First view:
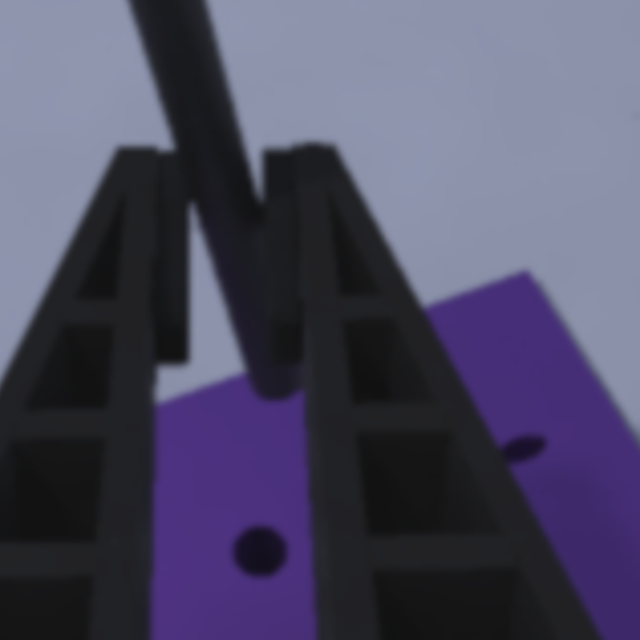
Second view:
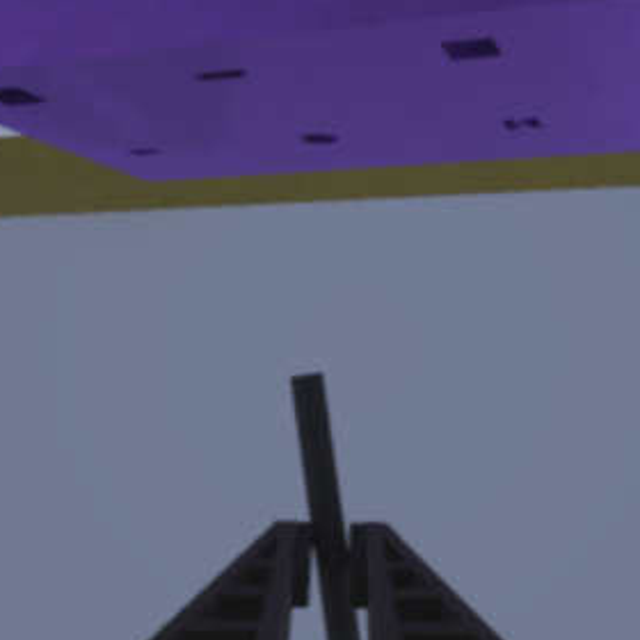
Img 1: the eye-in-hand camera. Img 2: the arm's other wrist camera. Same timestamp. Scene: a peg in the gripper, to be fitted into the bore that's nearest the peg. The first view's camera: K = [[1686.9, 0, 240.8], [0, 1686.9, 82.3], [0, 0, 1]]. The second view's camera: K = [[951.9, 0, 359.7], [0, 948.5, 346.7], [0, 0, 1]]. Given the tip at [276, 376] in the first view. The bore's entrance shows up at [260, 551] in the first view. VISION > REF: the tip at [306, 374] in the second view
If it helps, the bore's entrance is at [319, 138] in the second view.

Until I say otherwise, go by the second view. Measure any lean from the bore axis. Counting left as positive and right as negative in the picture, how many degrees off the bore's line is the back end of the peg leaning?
-9°

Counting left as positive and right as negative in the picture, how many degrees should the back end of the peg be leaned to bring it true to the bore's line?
9°

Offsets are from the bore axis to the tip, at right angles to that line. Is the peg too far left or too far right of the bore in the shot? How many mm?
Left, 1.2 mm
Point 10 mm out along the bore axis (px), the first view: [260, 504]
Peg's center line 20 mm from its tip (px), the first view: [236, 239]
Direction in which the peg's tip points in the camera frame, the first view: [0.16, 0.63, 0.76]
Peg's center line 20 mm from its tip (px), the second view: [326, 515]
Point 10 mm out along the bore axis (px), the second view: [318, 208]
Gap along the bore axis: 33.7 mm
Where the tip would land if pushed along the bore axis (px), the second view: [310, 138]
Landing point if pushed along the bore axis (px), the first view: [272, 554]

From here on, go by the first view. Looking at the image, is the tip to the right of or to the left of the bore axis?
Right

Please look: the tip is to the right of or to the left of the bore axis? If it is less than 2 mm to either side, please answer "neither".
neither
